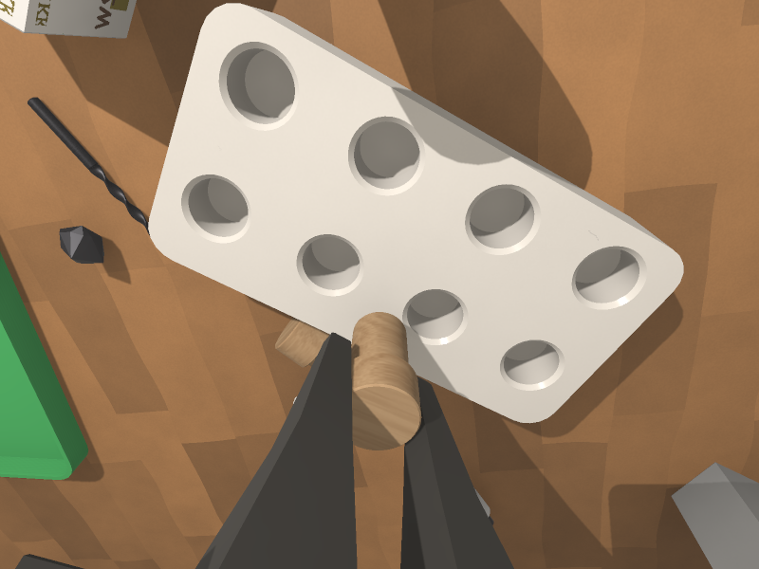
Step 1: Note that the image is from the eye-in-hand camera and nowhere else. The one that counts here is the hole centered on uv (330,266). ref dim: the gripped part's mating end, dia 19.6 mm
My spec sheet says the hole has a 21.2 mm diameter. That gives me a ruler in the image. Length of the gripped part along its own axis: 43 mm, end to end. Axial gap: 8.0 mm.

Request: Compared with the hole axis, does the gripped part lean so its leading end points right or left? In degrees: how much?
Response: left, 3 deg
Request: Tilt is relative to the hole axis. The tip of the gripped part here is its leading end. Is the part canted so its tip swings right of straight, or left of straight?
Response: Left
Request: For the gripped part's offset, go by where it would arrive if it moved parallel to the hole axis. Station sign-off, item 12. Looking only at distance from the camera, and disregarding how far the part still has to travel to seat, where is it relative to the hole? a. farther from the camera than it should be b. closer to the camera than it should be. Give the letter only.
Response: a
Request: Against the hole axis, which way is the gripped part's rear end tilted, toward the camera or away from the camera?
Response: toward
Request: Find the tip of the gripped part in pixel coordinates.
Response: [379, 335]
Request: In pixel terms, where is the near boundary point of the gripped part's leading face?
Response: [386, 312]
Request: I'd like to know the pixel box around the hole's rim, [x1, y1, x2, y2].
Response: [301, 239, 359, 291]
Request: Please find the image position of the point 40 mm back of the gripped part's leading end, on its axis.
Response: [377, 412]
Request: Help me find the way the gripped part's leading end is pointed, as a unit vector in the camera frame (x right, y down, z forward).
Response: [0.02, -0.45, 0.89]
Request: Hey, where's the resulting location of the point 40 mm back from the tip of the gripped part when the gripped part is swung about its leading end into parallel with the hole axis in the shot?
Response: [368, 413]
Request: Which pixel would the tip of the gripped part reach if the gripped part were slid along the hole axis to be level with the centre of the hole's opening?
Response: [381, 323]
